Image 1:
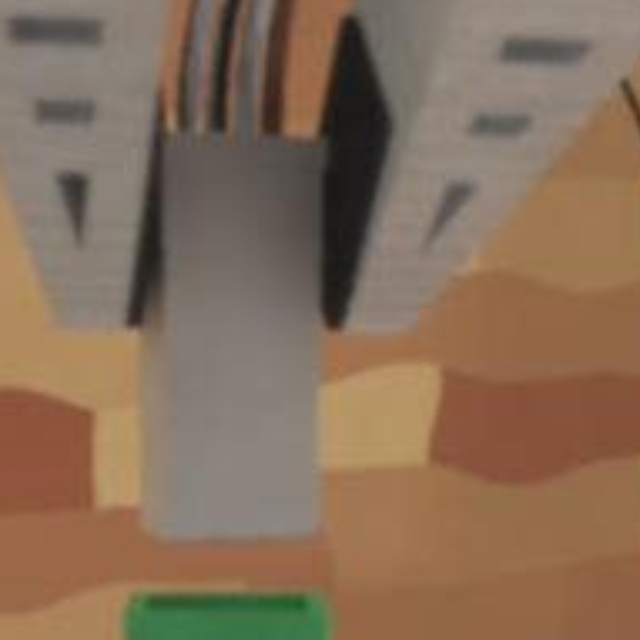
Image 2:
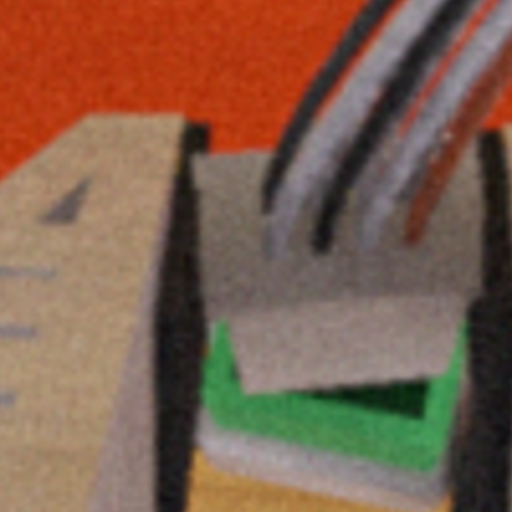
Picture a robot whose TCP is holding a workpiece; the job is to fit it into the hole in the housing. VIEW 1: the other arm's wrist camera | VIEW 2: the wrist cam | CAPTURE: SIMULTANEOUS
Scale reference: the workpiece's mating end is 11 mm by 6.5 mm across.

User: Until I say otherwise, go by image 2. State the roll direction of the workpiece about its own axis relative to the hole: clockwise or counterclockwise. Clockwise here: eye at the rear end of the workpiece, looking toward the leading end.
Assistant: counterclockwise

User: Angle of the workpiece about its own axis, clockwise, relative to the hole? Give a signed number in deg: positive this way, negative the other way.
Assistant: -17.6

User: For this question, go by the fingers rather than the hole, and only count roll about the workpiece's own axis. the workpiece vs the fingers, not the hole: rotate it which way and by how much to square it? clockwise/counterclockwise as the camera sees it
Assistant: clockwise, 7.2°

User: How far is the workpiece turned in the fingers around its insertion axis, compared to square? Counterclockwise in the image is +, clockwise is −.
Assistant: 7.2°
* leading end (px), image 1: (227, 536)
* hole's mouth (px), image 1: (226, 602)
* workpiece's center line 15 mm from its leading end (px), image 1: (228, 320)
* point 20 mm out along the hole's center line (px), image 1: (227, 315)
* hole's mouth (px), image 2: (338, 341)
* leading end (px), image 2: (340, 325)
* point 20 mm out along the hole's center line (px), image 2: (338, 275)
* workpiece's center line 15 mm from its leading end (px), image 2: (340, 273)
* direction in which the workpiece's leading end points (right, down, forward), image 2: [-0.01, 0.33, 0.94]
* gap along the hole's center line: 4.7 mm
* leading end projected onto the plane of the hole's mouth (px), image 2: (339, 339)
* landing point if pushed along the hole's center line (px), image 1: (227, 602)

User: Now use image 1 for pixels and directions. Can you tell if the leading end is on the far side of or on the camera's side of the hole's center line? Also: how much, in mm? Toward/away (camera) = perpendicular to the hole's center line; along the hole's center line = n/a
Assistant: 0.1 mm to the far side
